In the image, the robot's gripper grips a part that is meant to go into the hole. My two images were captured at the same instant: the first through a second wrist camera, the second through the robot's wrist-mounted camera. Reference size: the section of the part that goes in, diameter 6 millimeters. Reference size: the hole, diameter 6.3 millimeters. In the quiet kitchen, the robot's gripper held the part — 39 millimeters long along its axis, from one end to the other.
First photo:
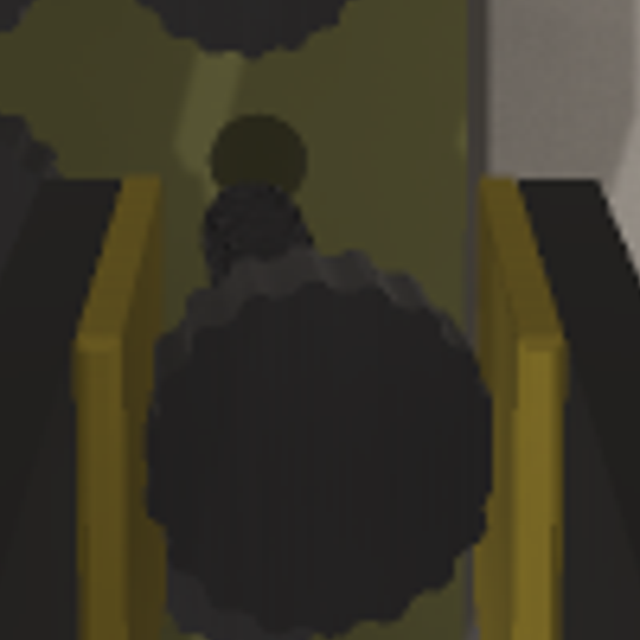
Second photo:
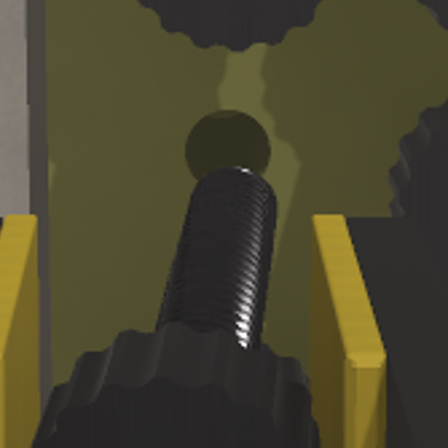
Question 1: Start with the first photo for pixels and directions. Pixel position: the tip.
(251, 230)
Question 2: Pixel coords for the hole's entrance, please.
(258, 161)
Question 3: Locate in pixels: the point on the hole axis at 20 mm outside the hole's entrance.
(248, 269)
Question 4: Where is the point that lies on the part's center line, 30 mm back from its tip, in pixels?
(302, 391)
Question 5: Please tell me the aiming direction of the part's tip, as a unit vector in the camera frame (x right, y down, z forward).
[-0.10, -0.07, 0.99]
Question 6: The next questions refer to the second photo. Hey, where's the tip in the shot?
(233, 206)
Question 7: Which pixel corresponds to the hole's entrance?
(227, 151)
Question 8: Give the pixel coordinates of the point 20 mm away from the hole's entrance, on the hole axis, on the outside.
(236, 233)
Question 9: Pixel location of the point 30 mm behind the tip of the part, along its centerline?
(189, 428)
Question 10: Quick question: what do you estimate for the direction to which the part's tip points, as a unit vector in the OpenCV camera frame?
[0.10, -0.24, 0.97]
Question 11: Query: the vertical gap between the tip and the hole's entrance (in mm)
13.8 mm
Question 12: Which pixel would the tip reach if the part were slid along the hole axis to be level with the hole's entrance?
(227, 153)
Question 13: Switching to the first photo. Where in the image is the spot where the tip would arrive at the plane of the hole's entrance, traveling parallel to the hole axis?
(258, 159)
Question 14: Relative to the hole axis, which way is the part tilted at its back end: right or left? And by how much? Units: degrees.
right, 5.5°
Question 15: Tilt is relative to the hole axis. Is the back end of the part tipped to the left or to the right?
right
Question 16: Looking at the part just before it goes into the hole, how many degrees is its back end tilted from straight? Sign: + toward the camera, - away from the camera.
+5.9°
